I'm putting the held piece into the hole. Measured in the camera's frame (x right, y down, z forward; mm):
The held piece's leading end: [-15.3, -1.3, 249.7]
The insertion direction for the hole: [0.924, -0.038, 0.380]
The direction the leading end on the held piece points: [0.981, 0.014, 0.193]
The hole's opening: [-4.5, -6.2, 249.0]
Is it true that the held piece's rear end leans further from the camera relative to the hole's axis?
yes

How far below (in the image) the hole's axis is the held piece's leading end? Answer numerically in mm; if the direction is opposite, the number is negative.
+4.6

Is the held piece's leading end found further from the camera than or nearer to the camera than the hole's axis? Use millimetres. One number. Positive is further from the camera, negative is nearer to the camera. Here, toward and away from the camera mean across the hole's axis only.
+4.8

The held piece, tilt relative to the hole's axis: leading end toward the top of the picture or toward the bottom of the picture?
down
